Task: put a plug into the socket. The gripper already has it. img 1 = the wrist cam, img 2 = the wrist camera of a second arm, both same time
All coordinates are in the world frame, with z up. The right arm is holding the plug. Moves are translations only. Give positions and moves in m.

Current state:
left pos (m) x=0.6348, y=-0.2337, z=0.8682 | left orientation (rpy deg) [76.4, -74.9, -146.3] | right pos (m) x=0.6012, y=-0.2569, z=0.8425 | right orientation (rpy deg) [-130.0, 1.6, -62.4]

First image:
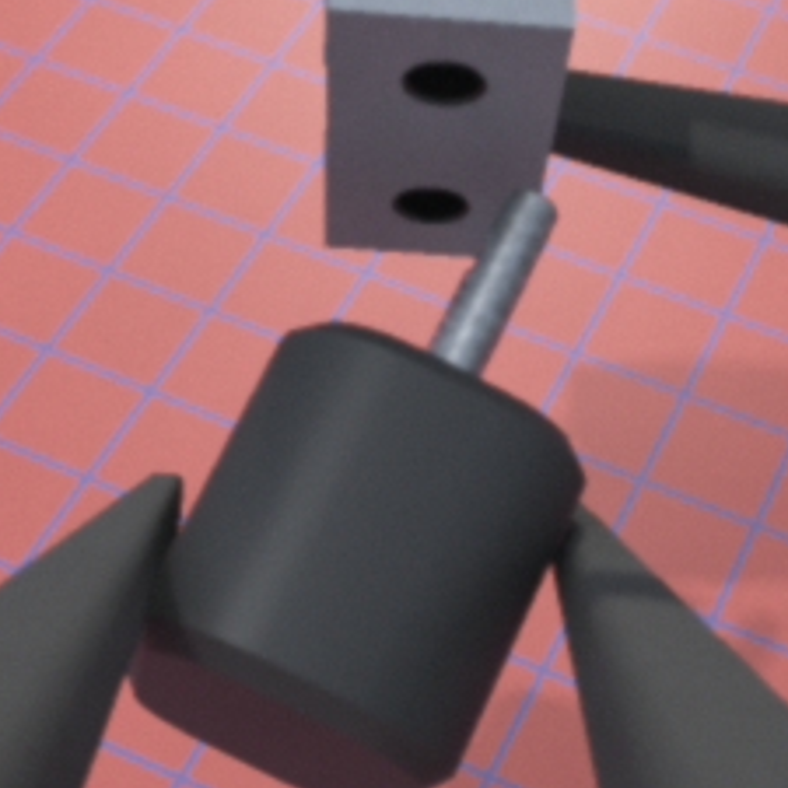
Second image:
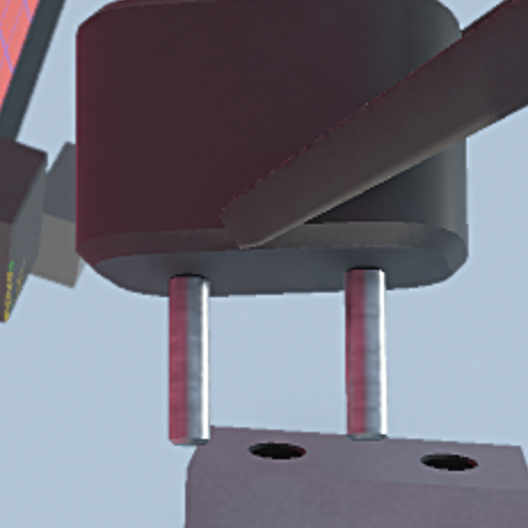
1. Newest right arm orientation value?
[-130.0, 1.6, -62.4]

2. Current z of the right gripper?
0.8425 m
